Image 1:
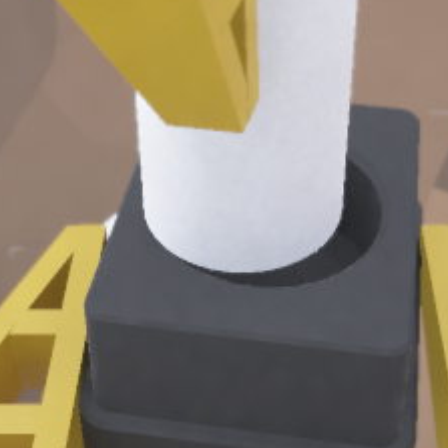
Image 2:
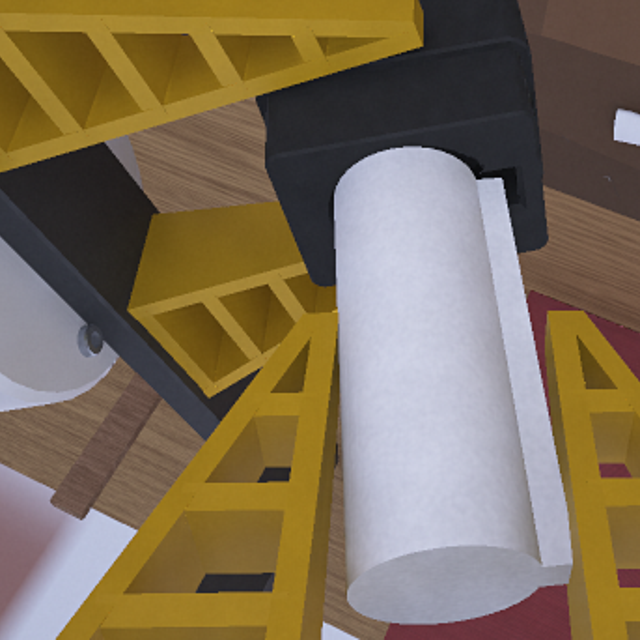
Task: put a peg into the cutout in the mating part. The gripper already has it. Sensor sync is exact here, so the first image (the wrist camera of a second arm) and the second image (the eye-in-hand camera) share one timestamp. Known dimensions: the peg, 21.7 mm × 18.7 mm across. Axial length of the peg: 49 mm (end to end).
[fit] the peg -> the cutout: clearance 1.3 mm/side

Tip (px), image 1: (243,200)
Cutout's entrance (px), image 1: (270,198)
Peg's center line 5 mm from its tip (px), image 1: (243,159)
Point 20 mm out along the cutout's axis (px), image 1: (274,19)
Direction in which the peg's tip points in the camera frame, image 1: [-0.01, 0.83, 0.56]
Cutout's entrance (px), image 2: (416,207)
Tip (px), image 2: (406,197)
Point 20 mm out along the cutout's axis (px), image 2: (430,337)
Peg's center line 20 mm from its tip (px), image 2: (419,328)
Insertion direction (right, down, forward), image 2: [-0.11, -0.71, 0.70]
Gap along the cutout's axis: 0.2 mm
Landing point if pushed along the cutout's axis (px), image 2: (406,196)
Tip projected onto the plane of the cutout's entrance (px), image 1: (243,202)
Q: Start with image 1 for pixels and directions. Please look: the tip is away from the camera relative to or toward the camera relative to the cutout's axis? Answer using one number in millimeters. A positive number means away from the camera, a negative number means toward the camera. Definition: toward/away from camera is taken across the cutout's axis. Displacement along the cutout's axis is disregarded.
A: -0.5
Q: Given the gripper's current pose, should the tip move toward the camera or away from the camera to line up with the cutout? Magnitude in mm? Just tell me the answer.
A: 0.5 mm away
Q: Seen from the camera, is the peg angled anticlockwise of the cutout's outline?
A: No
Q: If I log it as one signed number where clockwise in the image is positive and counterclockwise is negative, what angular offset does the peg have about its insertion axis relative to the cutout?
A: 8°
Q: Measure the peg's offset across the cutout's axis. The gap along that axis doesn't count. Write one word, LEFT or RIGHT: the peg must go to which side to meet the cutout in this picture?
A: RIGHT
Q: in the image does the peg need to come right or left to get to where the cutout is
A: right
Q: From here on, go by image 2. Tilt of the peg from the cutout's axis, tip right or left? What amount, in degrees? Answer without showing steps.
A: 0 deg
